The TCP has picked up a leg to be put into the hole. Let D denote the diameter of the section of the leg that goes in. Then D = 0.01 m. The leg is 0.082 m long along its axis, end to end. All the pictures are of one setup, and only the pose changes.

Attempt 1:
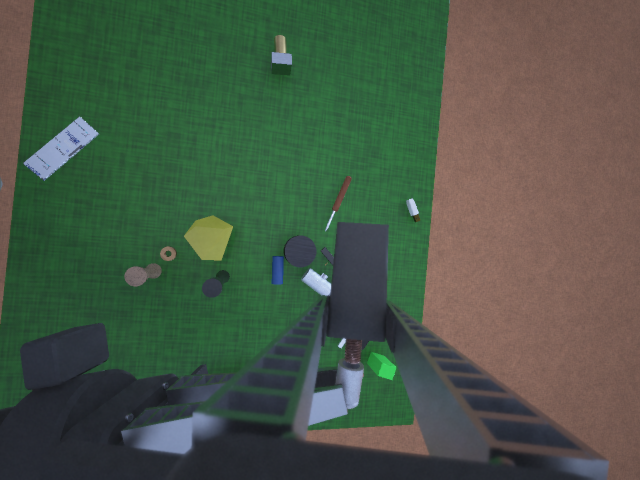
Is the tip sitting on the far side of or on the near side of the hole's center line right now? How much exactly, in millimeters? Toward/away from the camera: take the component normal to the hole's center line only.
near side, 3.1 mm

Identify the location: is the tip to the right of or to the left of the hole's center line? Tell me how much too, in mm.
right, 0.4 mm
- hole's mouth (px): (351, 364)
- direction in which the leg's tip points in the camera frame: [-0.06, 1.00, 0.05]

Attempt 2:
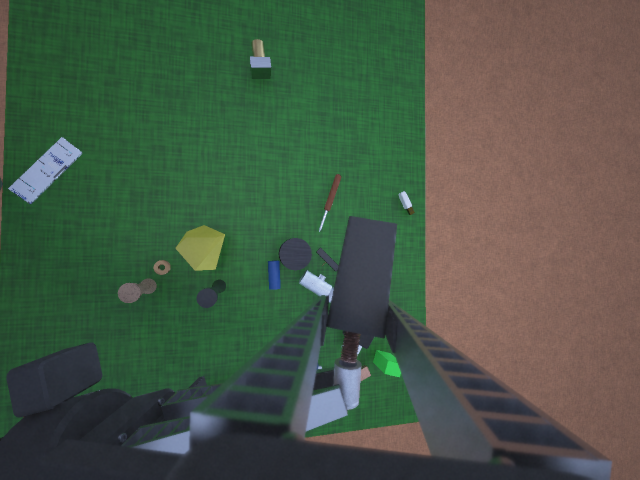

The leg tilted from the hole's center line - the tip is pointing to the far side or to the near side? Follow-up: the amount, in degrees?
near side, 9.4°

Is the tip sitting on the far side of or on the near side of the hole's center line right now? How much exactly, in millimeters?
near side, 1.5 mm
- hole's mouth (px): (348, 363)
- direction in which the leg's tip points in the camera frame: [-0.18, 0.98, -0.11]

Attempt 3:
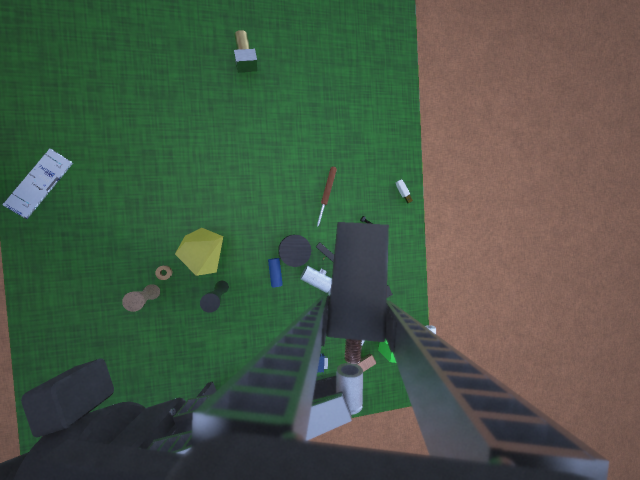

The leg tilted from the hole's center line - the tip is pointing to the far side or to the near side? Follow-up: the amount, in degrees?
near side, 3.3°

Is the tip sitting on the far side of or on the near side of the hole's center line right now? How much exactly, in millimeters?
near side, 0.1 mm

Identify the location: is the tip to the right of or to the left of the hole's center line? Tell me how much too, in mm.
right, 1.6 mm
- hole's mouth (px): (349, 369)
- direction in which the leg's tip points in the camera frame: [-0.06, 1.00, 0.05]

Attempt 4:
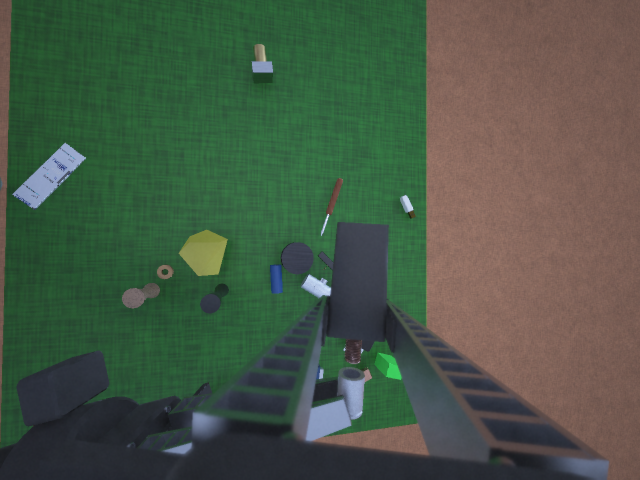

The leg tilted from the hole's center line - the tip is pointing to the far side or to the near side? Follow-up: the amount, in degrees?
0.0°

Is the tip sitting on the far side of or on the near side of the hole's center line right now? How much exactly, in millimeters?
0.0 mm

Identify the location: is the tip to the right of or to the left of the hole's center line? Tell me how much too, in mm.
0.0 mm
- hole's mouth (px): (351, 373)
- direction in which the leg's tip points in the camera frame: [-0.06, 1.00, 0.05]

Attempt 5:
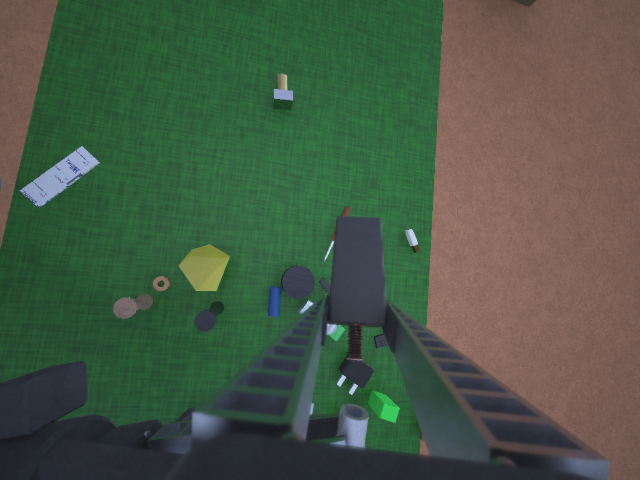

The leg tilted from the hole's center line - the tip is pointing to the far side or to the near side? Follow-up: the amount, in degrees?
near side, 16.4°

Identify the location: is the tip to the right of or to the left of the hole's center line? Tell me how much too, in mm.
left, 4.0 mm
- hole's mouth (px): (354, 411)
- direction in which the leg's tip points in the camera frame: [-0.06, 0.94, -0.35]
